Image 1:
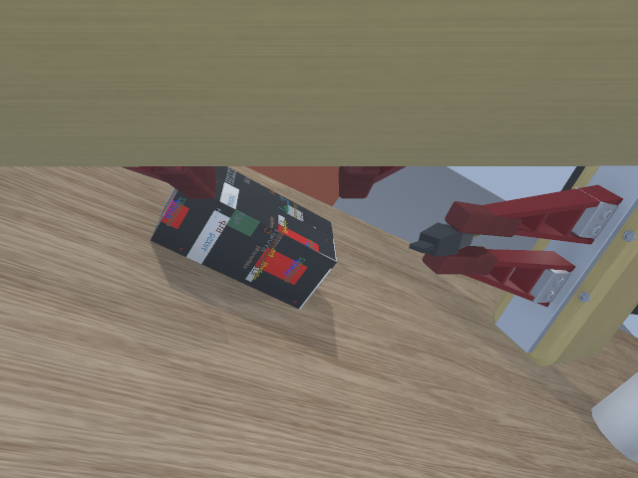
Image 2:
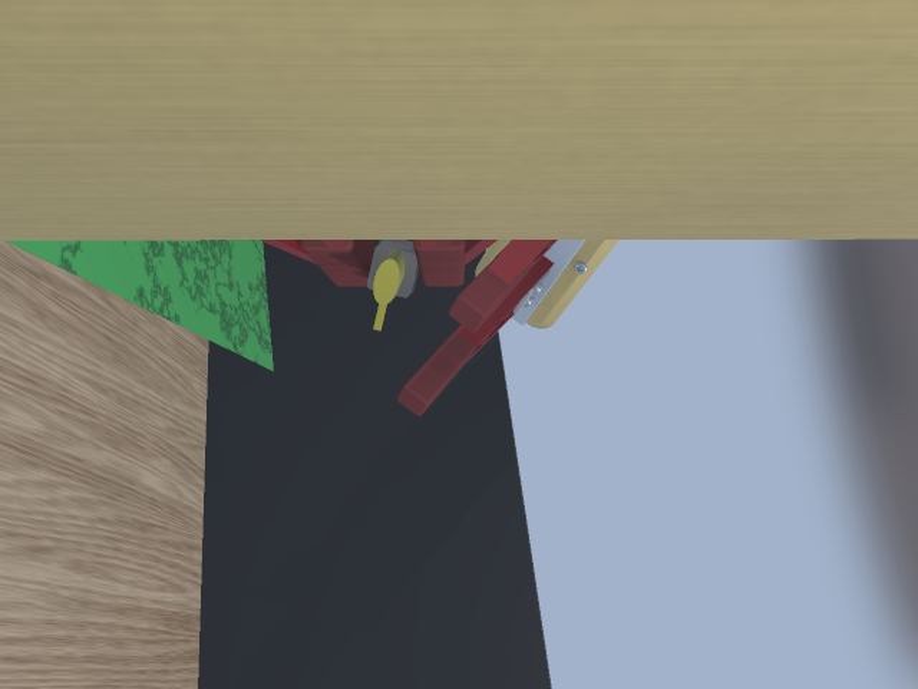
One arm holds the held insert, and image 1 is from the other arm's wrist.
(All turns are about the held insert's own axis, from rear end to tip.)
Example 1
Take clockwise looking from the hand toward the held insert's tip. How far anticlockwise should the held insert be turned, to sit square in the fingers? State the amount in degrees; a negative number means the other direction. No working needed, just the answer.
14
